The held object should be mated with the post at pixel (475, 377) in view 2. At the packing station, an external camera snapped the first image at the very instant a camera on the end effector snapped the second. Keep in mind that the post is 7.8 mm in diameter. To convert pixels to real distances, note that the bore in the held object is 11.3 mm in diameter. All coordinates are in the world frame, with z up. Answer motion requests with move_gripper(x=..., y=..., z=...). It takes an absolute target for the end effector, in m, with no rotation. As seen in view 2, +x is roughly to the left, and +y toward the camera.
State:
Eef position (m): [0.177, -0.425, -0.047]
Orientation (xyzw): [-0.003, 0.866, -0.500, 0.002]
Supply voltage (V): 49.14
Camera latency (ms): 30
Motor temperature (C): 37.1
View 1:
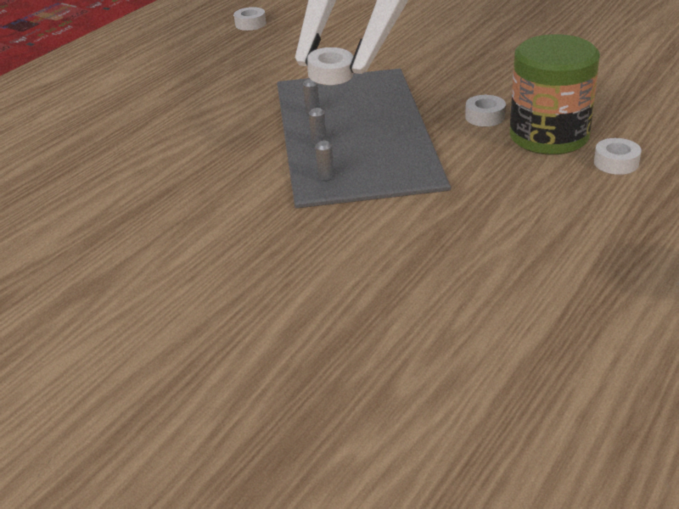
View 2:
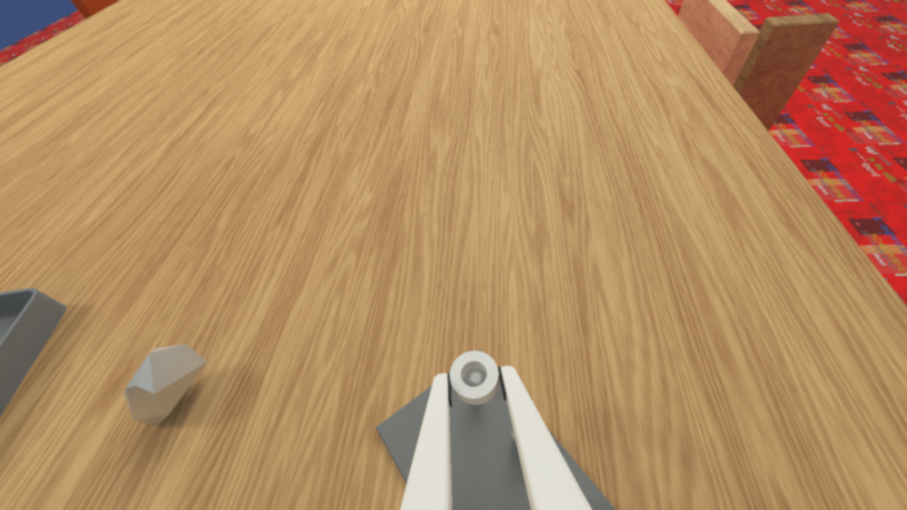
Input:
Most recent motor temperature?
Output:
37.1 C
